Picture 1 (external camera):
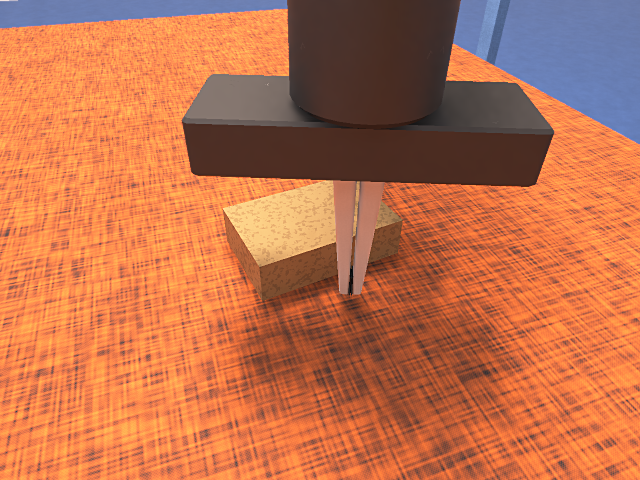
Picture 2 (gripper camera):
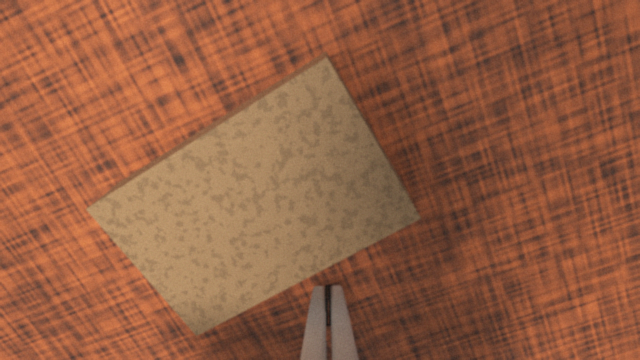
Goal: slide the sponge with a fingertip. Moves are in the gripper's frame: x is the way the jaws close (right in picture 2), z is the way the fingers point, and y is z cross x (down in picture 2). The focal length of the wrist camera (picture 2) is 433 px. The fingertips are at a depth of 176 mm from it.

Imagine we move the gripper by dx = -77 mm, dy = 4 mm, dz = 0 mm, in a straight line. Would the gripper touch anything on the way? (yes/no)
yes
